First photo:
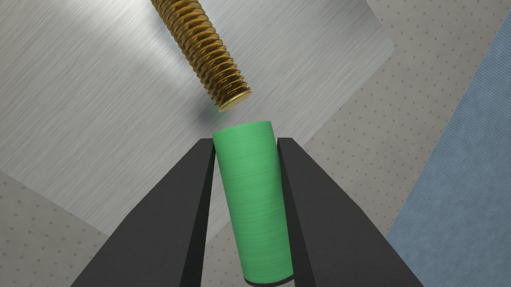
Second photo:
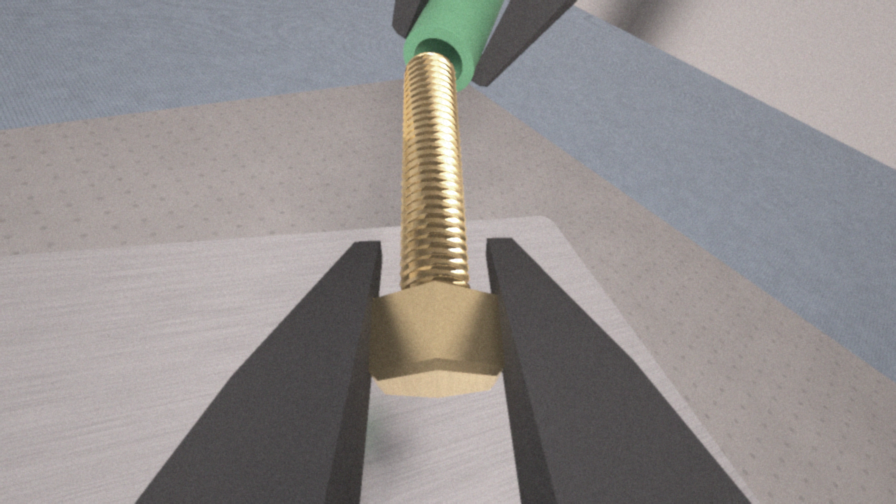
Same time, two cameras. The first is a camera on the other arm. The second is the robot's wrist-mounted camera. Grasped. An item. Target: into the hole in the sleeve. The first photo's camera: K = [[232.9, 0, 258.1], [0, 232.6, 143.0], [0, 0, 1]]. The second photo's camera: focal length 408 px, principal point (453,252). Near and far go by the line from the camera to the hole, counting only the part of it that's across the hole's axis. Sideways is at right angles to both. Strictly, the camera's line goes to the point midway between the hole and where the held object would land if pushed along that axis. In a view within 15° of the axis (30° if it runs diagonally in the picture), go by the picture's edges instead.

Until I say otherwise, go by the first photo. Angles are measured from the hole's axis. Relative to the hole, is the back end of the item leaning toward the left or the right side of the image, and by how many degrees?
Toward the left side, 18 degrees
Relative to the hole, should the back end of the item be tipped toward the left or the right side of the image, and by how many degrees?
Toward the right side, 18 degrees
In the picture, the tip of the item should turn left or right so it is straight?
left
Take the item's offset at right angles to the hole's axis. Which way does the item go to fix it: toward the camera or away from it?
Away from the camera, 3.9 mm.
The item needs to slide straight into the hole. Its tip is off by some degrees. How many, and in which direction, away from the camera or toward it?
5 degrees, away from the camera.
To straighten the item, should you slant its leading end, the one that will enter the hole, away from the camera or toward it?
toward
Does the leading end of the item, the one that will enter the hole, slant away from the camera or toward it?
away
